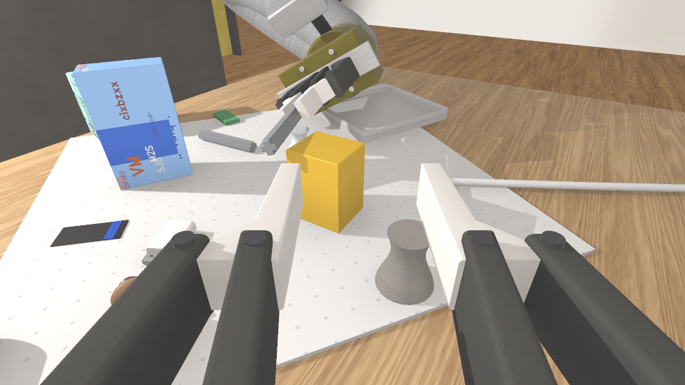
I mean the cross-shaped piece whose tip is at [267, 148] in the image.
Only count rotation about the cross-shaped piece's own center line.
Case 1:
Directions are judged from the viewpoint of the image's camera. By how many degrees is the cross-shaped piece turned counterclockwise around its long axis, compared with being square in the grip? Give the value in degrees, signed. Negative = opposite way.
-18

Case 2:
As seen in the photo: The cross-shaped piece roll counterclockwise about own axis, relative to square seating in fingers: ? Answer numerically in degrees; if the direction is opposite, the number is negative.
-18

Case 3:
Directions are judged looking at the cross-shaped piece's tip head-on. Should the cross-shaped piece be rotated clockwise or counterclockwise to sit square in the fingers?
counterclockwise

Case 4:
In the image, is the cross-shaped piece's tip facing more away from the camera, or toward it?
toward
